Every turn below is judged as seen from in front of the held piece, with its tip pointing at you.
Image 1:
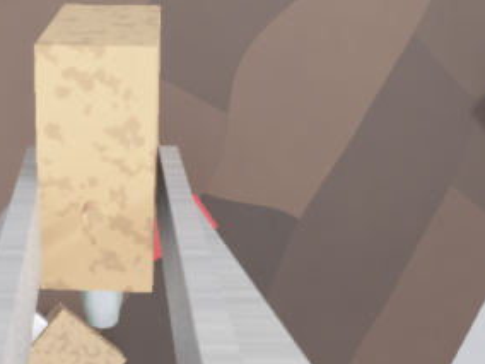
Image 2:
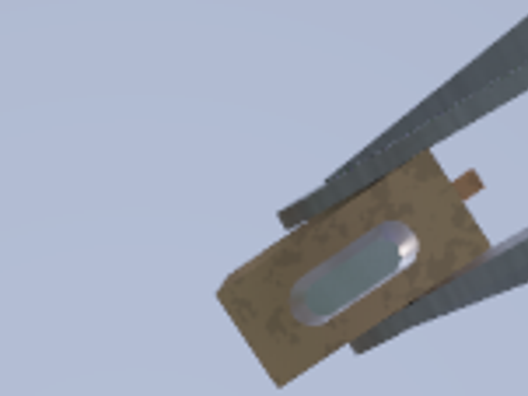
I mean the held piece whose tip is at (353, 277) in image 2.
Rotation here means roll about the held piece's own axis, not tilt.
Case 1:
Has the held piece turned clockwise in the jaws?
no
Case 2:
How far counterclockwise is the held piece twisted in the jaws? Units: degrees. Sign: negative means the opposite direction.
4.2
